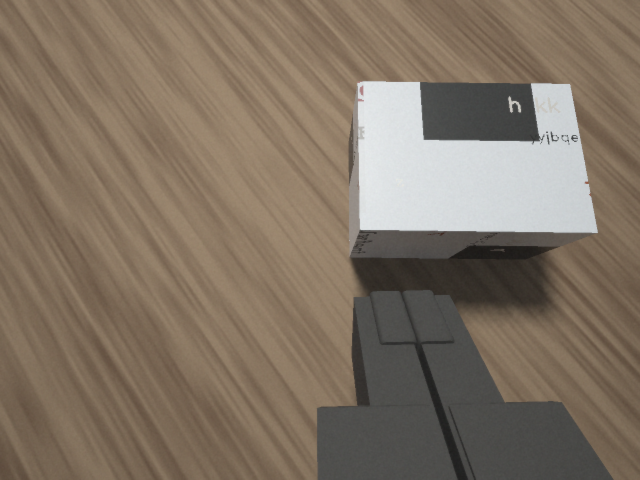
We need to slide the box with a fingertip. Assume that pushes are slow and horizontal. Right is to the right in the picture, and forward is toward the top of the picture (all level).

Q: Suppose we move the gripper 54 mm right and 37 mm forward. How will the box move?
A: It slides, and turns counterclockwise by about 20° (seen from above).

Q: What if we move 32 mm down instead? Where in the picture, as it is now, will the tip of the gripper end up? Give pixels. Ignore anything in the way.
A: [380, 326]

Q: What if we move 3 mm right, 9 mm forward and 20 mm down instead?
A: [392, 300]

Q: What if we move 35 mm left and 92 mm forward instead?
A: [289, 70]

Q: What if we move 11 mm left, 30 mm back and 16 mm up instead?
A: [372, 448]

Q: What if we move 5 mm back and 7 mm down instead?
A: [393, 340]

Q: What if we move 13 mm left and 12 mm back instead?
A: [354, 363]
